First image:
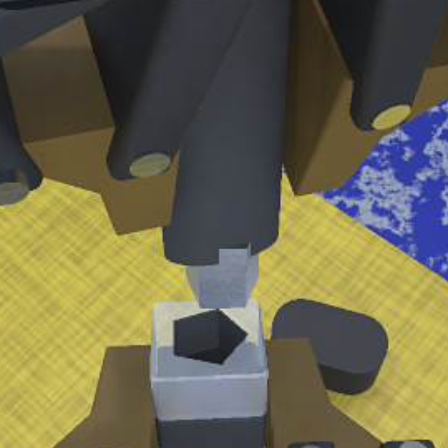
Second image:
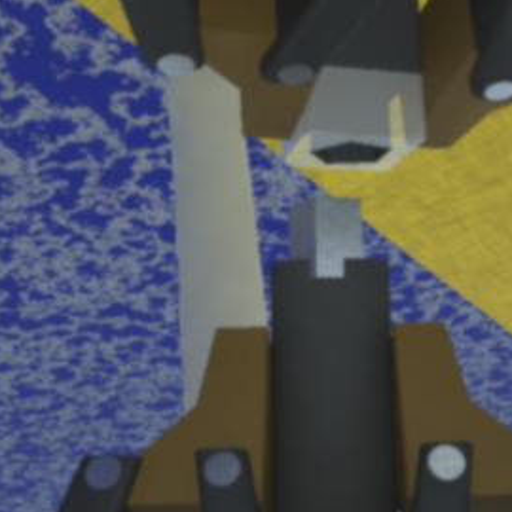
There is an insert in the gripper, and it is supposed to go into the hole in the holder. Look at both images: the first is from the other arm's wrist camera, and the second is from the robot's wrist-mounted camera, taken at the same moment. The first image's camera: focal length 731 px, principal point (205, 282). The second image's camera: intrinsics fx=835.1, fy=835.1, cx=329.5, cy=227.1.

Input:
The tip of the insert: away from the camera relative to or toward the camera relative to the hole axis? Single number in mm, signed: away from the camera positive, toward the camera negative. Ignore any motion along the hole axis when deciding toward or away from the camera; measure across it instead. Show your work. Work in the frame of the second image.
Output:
The second image: tip at (328, 204), hole at (351, 154)
The first image: tip at (222, 287), hole at (207, 336)
Let g be the gap along the axis, d the offset away from the second image's camera, and s the offset to the right in the second image
s ≈ -3.8 mm
In the second image it looks 7.8 mm out along the axis: 0.96 g + 0.28 d = 7.8
In the first image it looks 7.8 mm out along the axis: 0.69 g + 0.69 d - 0.21 s = 7.8
Solving: g = 7.3 mm, d = 2.9 mm
=> 2.9

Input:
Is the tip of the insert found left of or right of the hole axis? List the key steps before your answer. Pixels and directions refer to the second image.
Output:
Tip at (328, 204), hole at (351, 154)
Gap along the axis ≈ 7.3 mm
Pushed straight in, it lands at (327, 159)
Its miss has a component of 24.1 px left
Scale that way ≈ 6.31 px/mm
Offset = 24.1 / 6.31 = 3.8 mm
=> Left

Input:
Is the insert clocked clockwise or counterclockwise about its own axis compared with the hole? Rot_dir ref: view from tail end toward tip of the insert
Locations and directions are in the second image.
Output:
Counterclockwise
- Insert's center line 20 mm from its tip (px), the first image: (221, 186)
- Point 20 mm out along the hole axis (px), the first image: (203, 242)
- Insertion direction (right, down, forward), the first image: [0.03, 0.75, 0.67]
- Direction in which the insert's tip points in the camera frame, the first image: [0.02, 0.74, 0.67]
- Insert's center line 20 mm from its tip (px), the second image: (331, 330)
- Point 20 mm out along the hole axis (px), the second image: (355, 280)
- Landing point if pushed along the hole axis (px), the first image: (223, 319)

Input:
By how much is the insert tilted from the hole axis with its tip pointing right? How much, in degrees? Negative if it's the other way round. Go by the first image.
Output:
0
